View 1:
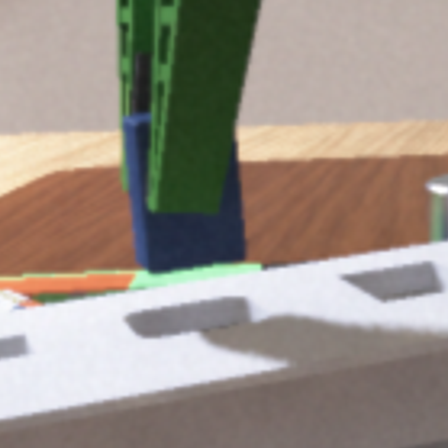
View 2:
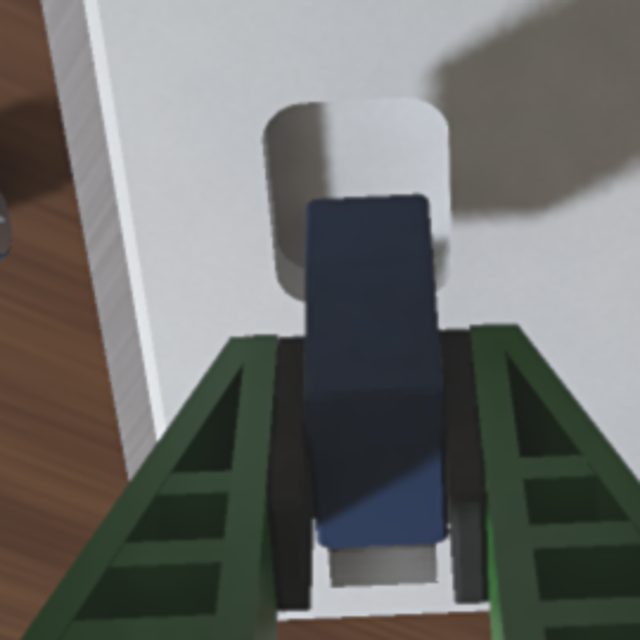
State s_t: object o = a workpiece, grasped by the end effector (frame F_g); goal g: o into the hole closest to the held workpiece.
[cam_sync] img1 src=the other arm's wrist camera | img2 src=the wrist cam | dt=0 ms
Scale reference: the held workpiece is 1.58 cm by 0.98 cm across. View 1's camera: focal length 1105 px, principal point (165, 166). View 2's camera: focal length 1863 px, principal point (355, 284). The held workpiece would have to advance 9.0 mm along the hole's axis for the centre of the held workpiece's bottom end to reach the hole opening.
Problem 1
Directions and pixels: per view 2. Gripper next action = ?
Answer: It's lined up and straight, so guide it straight in.
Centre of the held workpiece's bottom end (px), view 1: (191, 262)
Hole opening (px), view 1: (194, 316)
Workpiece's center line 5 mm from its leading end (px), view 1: (188, 231)
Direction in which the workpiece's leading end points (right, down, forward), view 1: [0.09, 0.98, 0.17]
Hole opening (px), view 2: (359, 205)
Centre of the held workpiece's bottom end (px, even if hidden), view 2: (371, 271)
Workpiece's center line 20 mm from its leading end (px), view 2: (377, 440)
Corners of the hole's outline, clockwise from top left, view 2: (258, 105), (447, 95), (453, 298), (279, 306)
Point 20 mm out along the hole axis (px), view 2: (363, 360)
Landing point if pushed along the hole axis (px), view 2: (369, 205)
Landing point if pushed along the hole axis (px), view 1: (196, 317)

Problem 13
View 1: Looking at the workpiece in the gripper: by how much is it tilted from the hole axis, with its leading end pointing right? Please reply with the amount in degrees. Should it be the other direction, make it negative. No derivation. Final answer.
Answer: 0
